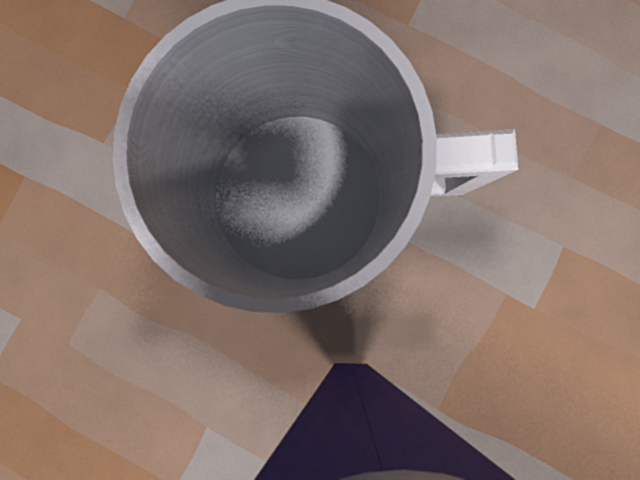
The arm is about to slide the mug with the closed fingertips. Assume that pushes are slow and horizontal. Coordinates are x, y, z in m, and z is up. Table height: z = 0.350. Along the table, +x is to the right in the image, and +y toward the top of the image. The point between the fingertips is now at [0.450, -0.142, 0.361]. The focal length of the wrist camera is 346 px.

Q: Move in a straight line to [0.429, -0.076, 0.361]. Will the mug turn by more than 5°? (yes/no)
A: yes
